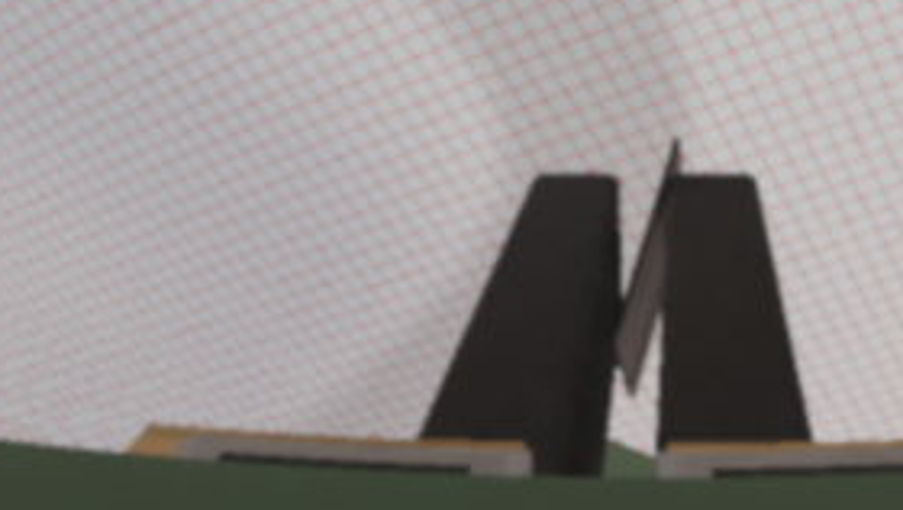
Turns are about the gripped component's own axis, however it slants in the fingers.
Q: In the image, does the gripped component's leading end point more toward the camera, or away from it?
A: away
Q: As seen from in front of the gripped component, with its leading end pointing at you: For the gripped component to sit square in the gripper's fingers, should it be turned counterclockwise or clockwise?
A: clockwise
